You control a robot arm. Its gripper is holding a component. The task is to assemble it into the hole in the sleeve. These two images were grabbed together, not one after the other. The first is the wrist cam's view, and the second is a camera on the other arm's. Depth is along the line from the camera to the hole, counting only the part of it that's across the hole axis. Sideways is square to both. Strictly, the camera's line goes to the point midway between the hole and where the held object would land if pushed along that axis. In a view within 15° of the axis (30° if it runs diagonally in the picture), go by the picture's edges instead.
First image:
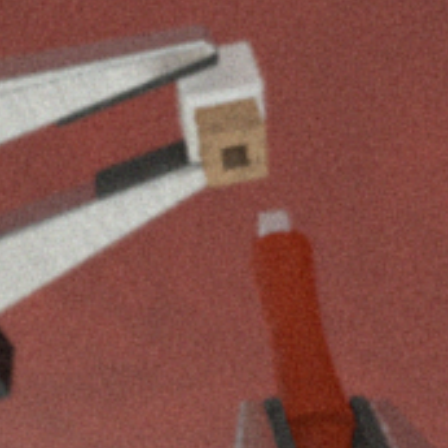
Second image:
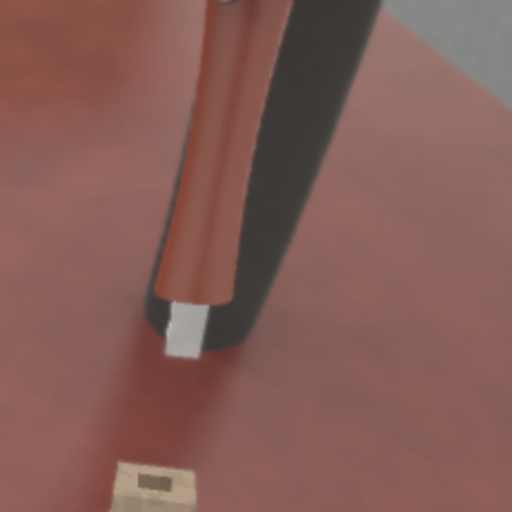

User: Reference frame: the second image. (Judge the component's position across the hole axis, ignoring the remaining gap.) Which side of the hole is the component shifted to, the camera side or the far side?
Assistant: The far side, 2.7 mm.
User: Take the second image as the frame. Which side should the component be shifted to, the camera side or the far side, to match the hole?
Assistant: The camera side, 2.7 mm.
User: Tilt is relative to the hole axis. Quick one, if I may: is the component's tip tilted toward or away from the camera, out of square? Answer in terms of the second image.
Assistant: Away
